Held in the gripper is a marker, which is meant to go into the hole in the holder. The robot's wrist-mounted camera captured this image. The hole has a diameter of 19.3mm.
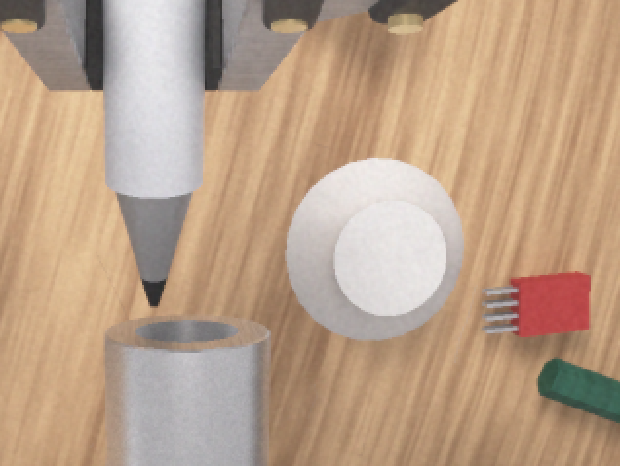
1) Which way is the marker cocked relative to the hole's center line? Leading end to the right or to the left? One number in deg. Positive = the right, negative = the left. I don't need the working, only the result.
-1
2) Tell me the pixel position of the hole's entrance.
(187, 330)
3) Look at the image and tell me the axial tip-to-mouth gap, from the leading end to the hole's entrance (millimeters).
1.8 mm
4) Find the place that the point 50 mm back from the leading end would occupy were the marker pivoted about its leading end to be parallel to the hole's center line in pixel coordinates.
(151, 57)
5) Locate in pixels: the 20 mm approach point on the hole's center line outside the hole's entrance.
(186, 224)
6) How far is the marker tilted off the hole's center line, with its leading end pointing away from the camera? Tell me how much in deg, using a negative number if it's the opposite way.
17
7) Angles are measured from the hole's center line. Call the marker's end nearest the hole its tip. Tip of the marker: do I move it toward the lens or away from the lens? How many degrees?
Toward the lens, 17°
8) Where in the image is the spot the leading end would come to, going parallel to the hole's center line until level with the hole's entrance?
(154, 314)
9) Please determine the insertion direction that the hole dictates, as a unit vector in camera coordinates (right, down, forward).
[0.01, 1.00, -0.04]
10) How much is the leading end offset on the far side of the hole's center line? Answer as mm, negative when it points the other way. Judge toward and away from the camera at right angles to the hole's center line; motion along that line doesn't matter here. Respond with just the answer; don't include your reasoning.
15.8
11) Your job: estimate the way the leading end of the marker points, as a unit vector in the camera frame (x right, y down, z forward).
[0.00, 0.97, 0.25]
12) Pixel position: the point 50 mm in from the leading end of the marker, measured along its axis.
(154, 63)
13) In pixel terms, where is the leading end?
(154, 305)
